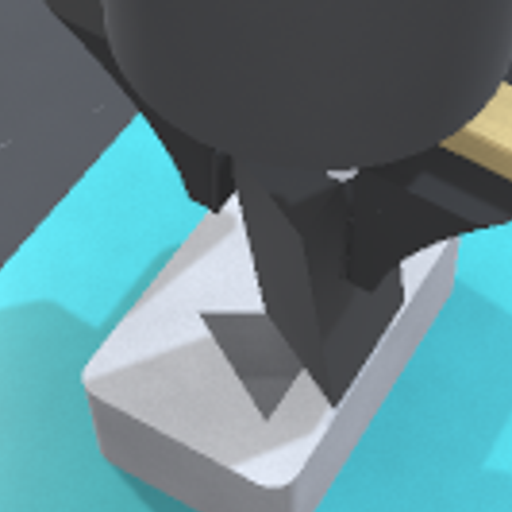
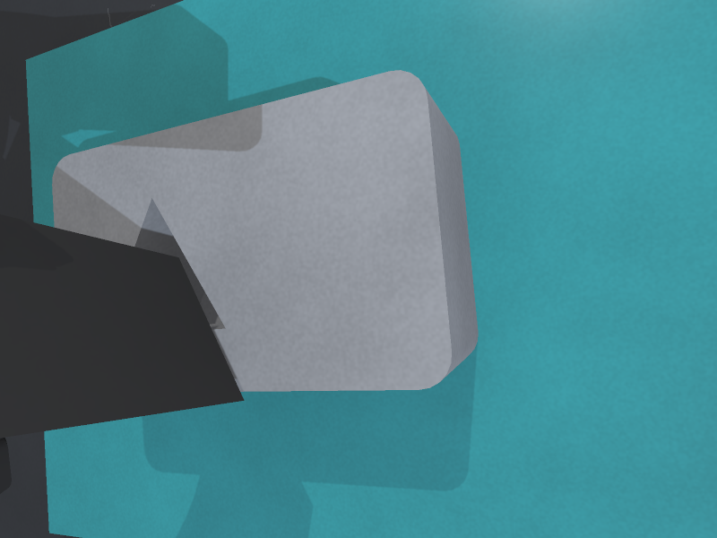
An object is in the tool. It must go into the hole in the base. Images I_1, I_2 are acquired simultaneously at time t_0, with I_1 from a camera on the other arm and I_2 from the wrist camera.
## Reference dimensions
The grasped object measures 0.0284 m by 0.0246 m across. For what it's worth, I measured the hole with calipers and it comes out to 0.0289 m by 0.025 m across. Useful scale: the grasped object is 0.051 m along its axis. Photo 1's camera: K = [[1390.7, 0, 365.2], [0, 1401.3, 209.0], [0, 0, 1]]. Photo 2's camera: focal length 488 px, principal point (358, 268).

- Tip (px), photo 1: (334, 339)
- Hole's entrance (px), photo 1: (268, 348)
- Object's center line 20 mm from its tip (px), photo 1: (323, 276)
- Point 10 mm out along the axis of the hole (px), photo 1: (267, 320)
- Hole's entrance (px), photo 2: (157, 287)
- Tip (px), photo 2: (175, 351)
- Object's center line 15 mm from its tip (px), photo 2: (99, 351)
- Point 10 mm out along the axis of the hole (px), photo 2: (112, 288)
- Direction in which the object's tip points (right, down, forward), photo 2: [0.39, 0.15, 0.91]
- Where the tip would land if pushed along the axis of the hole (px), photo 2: (189, 348)
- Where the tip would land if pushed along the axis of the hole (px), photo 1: (334, 349)
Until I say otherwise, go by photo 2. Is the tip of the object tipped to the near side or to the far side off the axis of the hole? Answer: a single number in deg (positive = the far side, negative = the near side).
-0.6
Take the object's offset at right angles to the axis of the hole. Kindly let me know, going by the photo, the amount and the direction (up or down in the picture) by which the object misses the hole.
Down, 11.5 mm
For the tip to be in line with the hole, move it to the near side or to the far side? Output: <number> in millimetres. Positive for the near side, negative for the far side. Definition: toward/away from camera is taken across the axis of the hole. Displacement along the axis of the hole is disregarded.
-6.2
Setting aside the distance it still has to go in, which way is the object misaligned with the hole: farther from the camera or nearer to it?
Nearer
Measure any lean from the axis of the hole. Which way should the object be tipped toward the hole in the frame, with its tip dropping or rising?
rising
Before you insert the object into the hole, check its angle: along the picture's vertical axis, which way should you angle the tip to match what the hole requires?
Up
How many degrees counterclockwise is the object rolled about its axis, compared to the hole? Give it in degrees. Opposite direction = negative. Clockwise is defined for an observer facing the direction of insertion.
0.0
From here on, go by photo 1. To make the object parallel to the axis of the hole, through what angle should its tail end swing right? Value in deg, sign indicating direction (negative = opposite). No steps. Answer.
7.1
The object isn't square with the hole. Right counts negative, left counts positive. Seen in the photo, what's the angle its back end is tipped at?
7.1°
